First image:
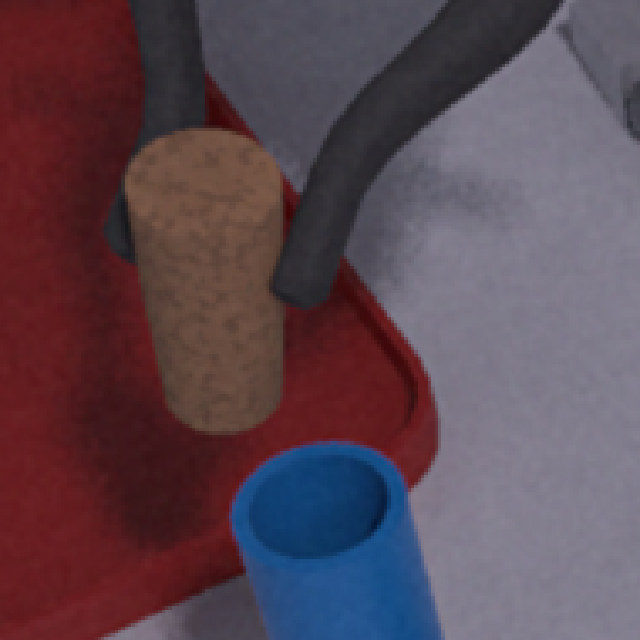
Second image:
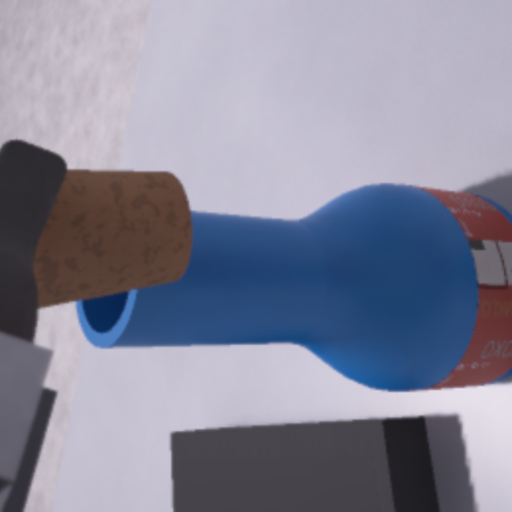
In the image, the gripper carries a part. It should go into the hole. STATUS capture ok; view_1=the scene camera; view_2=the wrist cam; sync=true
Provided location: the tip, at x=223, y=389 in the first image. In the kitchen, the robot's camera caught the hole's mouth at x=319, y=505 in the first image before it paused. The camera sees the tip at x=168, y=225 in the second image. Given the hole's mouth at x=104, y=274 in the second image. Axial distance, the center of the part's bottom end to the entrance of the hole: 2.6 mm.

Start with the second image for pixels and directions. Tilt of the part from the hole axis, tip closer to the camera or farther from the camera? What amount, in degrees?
Closer, 6°

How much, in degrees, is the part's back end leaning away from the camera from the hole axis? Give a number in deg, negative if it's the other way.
6

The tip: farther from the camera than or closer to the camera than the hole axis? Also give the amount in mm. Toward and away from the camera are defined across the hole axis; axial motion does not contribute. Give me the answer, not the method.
Closer, 25.0 mm

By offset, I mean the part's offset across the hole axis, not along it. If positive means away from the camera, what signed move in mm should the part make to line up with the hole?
+25.0 mm

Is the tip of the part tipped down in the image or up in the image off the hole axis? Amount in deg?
Up, 8°

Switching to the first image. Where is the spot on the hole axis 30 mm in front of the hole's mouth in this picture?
x=274, y=351

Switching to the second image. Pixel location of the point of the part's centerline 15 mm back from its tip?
x=73, y=234

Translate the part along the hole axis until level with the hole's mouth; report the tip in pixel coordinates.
x=182, y=227

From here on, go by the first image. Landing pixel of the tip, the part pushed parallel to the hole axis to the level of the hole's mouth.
x=227, y=402
